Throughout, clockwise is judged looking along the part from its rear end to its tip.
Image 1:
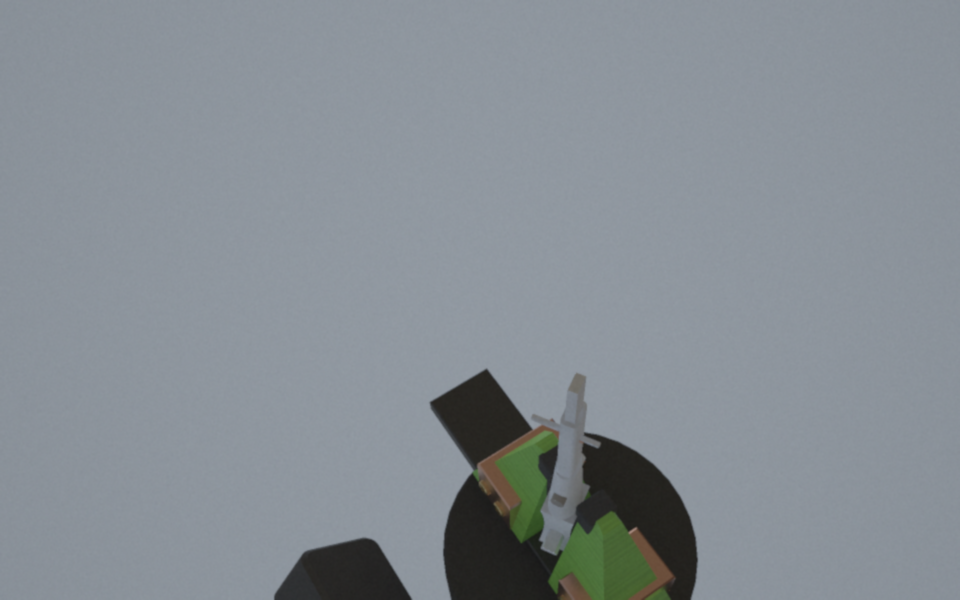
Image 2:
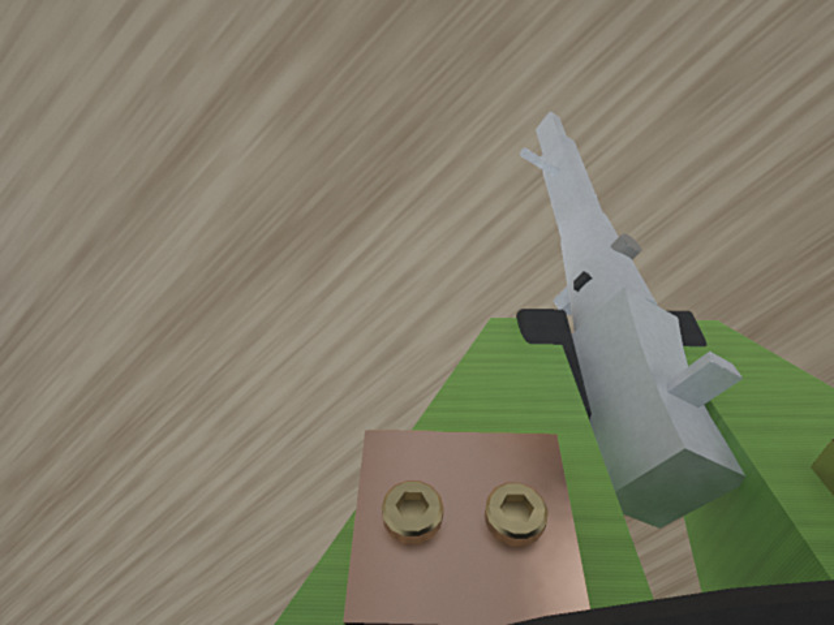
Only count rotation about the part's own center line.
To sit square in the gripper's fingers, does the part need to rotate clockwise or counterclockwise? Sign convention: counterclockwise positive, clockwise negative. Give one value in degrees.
32
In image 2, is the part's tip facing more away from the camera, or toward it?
away
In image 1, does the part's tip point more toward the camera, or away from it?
toward
